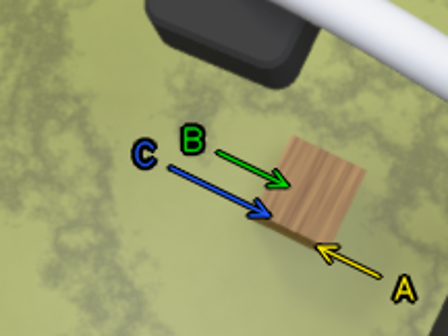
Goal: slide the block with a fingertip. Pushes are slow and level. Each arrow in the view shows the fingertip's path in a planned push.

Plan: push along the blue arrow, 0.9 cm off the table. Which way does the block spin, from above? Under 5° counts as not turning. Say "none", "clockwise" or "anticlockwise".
anticlockwise
